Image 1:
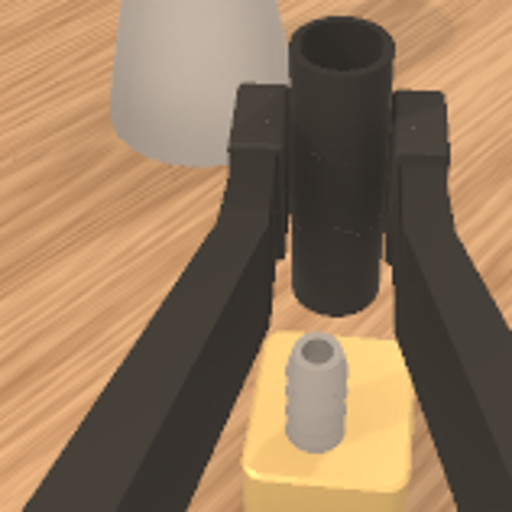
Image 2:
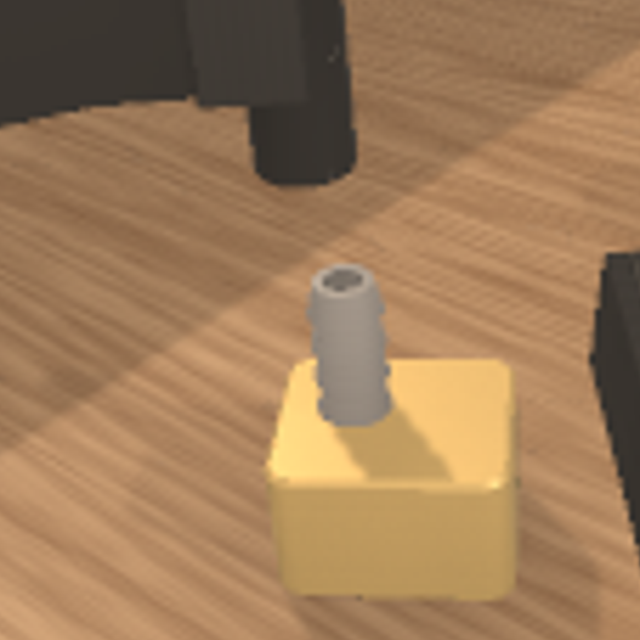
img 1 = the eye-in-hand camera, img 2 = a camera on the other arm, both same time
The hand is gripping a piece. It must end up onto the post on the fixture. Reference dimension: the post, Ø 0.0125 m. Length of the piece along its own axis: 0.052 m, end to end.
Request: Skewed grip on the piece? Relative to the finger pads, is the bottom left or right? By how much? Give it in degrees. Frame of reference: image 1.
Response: 1 degree right
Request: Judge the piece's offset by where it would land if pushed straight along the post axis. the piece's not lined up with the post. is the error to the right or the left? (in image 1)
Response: to the right
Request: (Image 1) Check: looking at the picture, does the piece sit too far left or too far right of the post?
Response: Too far right
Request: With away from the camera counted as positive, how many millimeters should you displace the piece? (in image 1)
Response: 3 mm
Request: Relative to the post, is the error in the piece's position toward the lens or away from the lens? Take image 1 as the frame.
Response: Toward the lens
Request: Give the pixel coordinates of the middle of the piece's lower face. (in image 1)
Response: (335, 284)
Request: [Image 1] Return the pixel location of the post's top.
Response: (317, 351)
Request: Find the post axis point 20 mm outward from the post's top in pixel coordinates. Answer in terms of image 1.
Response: (319, 280)
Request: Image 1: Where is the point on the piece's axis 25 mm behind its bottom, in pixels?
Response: (338, 179)
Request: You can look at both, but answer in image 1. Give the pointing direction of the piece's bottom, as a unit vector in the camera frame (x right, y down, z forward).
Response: [-0.03, 0.77, 0.63]
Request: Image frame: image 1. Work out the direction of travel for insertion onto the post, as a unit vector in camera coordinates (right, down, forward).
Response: [-0.04, 0.77, 0.64]
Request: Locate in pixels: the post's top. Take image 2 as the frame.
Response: (342, 280)
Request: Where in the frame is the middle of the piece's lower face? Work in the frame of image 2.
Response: (305, 164)
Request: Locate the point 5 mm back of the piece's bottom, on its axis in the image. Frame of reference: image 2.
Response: (302, 134)
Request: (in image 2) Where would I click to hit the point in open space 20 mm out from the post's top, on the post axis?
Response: (331, 169)
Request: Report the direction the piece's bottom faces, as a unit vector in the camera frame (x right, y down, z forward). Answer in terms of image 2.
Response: [0.10, 0.87, 0.48]
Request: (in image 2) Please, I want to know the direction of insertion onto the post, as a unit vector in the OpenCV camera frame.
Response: [0.11, 0.87, 0.49]
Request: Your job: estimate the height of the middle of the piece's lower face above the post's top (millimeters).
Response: 23
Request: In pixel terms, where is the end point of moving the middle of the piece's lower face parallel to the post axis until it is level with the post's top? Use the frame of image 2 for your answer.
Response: (319, 290)
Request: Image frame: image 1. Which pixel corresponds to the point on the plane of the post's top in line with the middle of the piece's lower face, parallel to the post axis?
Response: (332, 366)
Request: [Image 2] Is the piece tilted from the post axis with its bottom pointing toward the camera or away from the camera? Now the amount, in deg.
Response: 1 degree toward
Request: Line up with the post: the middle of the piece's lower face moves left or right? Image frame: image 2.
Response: Right
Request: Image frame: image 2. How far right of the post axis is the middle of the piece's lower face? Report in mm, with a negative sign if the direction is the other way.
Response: -4
